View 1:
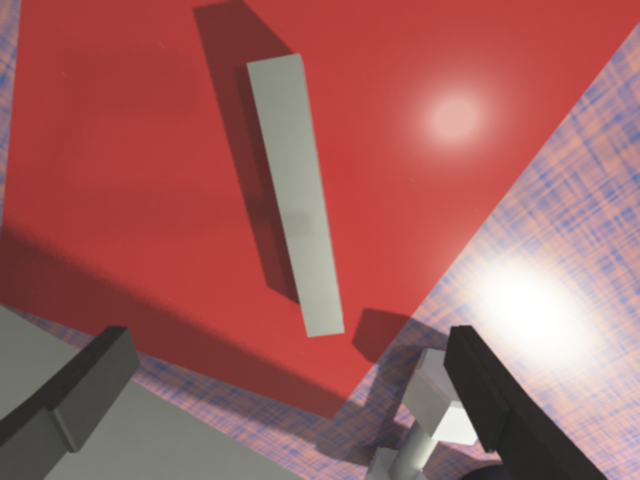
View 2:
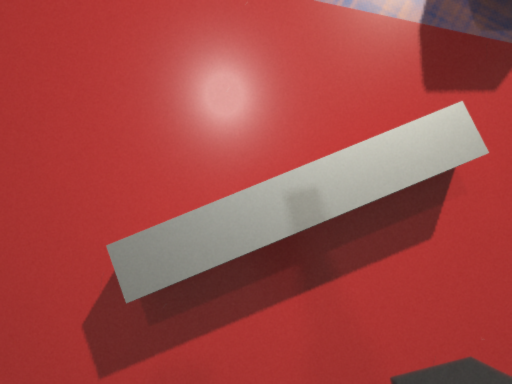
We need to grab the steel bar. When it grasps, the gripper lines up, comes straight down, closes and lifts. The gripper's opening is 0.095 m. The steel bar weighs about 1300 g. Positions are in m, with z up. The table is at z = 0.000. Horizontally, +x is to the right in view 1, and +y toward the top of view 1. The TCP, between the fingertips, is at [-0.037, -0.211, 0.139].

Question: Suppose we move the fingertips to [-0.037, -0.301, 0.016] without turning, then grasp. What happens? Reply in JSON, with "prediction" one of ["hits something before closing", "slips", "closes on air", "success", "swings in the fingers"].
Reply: {"prediction": "swings in the fingers"}

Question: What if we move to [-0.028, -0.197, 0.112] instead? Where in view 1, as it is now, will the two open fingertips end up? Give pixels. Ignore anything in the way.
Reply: [191, 264] and [447, 264]

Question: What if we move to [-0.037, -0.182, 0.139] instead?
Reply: [109, 263] and [463, 262]
